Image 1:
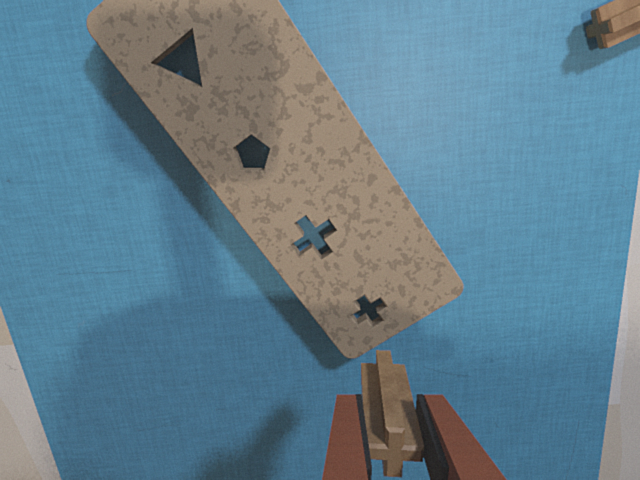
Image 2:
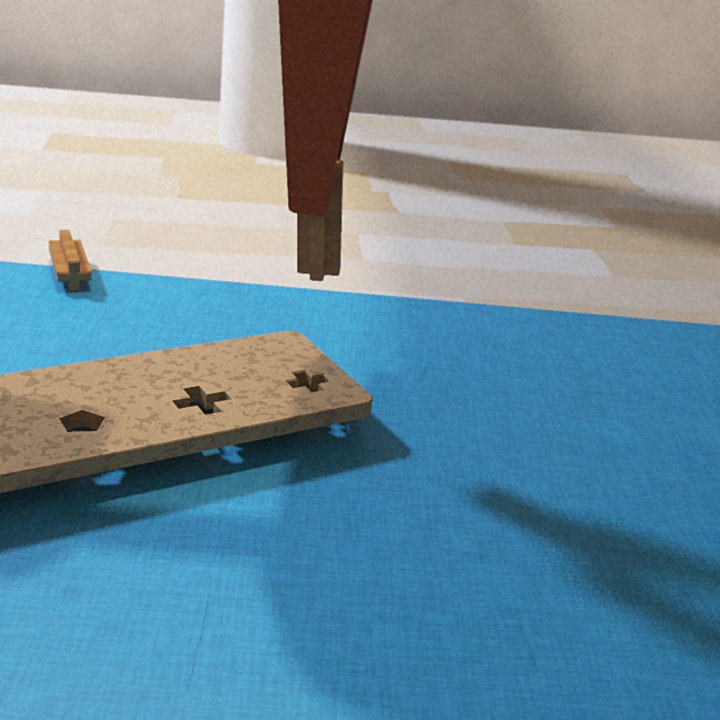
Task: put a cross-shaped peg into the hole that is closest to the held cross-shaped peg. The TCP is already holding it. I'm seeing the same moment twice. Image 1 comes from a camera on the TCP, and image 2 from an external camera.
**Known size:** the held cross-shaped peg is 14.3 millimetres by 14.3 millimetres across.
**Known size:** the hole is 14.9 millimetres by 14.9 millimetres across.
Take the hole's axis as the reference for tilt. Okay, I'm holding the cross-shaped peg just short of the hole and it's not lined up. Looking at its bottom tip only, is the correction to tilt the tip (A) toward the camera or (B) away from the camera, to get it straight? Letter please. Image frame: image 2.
A
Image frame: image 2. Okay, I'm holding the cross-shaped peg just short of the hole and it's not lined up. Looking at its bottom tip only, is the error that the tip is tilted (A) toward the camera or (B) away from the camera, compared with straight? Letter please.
B
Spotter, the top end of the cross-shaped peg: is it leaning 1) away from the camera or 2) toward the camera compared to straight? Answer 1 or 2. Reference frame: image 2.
2
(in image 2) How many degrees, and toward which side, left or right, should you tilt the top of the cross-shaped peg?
3.8 degrees, right
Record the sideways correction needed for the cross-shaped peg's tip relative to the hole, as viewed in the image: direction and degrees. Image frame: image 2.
Left, 3.8°
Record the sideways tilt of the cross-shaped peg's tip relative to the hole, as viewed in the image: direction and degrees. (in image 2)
Right, 3.8°
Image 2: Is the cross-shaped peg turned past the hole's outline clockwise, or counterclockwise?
clockwise
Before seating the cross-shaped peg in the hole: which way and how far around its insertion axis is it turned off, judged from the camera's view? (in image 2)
clockwise 35.2°
